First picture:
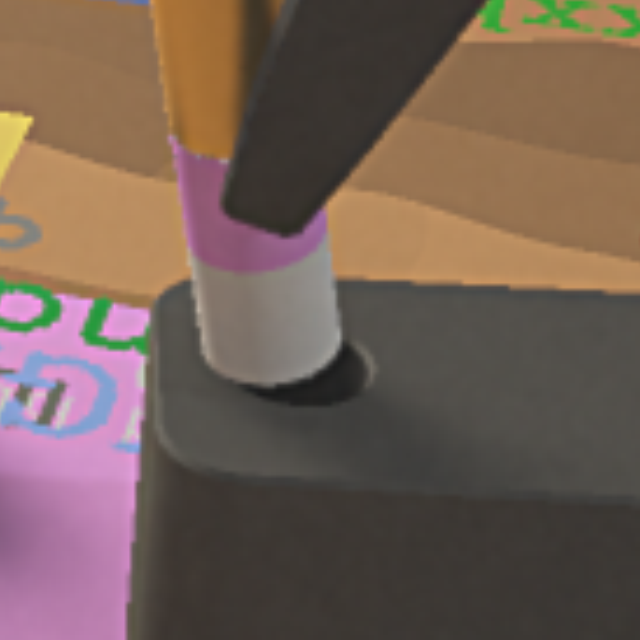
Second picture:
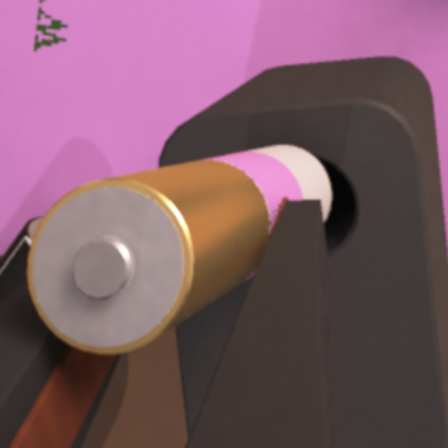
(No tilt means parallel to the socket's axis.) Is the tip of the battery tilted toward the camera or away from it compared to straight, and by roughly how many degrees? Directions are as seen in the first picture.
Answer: Away from the camera, 4°
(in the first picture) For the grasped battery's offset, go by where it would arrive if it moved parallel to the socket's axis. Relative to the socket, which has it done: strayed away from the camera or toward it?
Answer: toward
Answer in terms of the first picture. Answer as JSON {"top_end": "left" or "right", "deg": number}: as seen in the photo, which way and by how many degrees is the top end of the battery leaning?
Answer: {"top_end": "left", "deg": 11}
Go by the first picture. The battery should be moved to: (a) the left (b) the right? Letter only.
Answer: b
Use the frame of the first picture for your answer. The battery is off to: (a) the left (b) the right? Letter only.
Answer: a
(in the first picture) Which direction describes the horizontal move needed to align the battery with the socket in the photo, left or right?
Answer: Right
